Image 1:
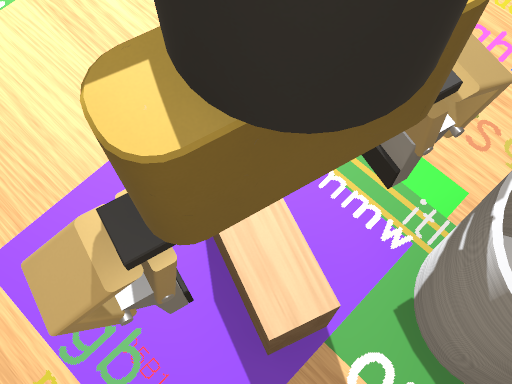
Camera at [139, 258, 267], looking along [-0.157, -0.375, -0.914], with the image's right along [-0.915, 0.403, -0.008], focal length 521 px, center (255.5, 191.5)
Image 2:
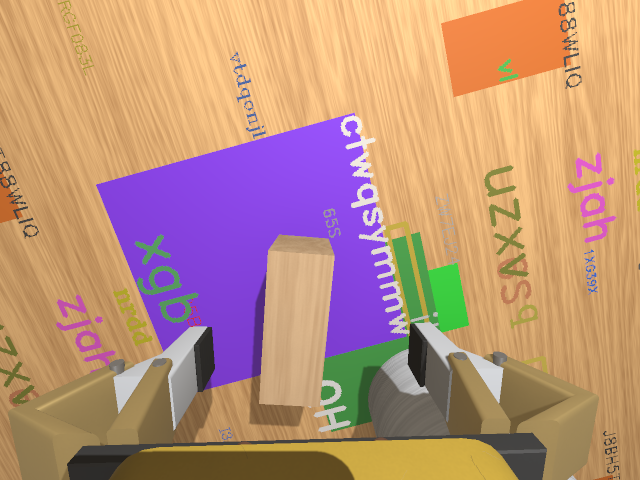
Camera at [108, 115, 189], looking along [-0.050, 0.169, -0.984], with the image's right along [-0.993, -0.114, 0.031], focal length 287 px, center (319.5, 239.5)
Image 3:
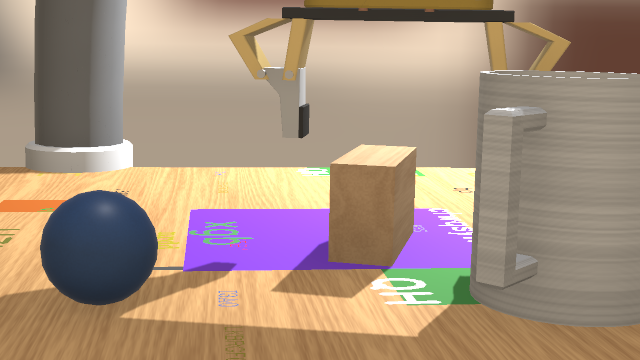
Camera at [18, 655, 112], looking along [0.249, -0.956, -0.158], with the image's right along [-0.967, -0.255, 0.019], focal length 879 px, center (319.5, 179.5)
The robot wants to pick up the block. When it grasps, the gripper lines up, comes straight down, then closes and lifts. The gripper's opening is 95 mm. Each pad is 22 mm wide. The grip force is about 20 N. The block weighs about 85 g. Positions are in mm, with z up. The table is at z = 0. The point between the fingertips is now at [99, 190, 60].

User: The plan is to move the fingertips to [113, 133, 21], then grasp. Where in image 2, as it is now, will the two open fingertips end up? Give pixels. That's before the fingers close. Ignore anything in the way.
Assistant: [216, 219] and [379, 218]

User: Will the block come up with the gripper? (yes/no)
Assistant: no

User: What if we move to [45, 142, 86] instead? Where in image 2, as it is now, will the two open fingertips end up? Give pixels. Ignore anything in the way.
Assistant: [342, 282] and [589, 278]

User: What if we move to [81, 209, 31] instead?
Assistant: [259, 354] and [416, 350]
